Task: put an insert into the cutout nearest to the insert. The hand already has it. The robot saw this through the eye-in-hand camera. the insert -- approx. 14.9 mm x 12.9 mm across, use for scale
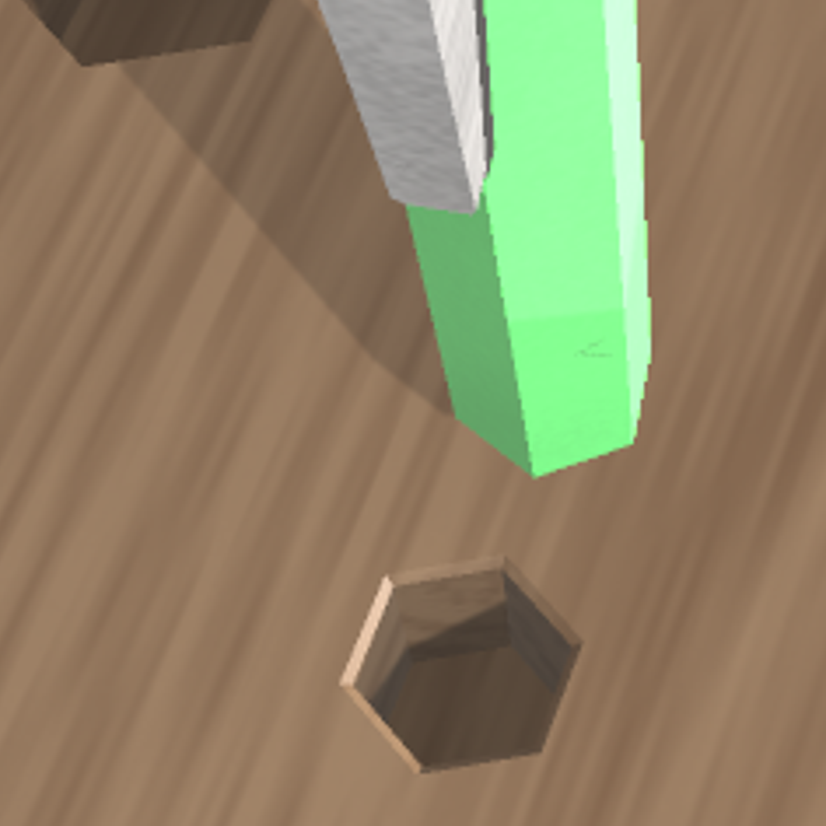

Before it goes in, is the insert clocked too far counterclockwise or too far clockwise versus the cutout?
counterclockwise

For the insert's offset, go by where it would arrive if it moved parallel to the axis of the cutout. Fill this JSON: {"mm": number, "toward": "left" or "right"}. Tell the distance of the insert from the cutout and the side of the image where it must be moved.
{"mm": 8.7, "toward": "left"}

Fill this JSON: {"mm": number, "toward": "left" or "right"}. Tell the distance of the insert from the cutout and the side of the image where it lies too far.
{"mm": 8.7, "toward": "right"}

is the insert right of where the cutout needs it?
yes

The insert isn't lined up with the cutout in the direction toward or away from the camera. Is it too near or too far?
Too far

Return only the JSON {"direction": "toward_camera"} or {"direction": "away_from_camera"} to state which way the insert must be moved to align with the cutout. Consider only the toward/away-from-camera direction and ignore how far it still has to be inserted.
{"direction": "toward_camera"}

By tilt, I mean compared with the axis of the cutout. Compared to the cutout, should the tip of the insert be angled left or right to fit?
Left.
